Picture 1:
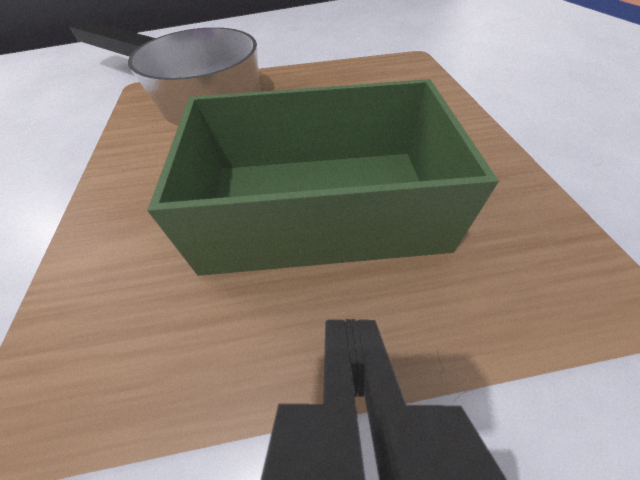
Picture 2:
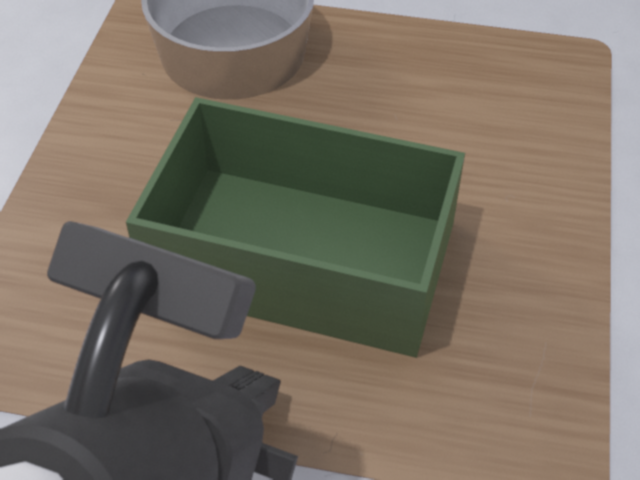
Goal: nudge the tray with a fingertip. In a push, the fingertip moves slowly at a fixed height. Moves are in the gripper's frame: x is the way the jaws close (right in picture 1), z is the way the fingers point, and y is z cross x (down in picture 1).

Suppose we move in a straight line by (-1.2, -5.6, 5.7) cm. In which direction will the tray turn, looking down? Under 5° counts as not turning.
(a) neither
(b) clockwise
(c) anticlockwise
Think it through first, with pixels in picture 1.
The push goes from (350, 332) to (325, 207).
In picture 1, it goes mostly up.
The center of mass is at (319, 181). Projected to the push's height, it's at (319, 190).
The push's line passes through the center of mass.
Pushing up, through the center of mass, slides it with almost no turn.
Answer: a

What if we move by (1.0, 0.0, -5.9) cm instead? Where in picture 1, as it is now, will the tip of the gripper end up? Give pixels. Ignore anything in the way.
(406, 441)

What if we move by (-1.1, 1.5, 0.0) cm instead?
(328, 361)

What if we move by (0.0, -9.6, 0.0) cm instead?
(351, 117)

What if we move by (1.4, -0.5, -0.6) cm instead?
(383, 328)

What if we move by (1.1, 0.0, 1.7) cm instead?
(368, 316)
